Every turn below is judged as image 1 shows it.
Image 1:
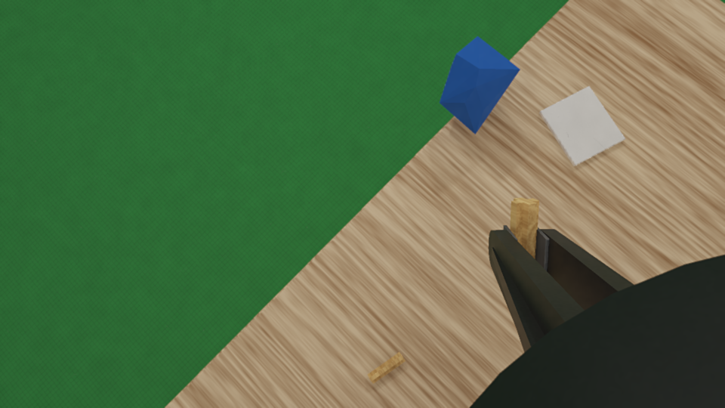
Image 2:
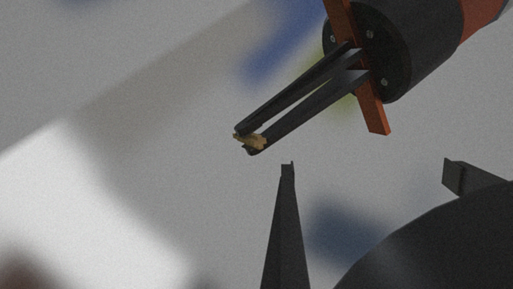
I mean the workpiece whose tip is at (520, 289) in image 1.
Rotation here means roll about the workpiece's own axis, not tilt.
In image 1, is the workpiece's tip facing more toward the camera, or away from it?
Away

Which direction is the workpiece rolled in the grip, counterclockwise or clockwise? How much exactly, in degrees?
20° counterclockwise
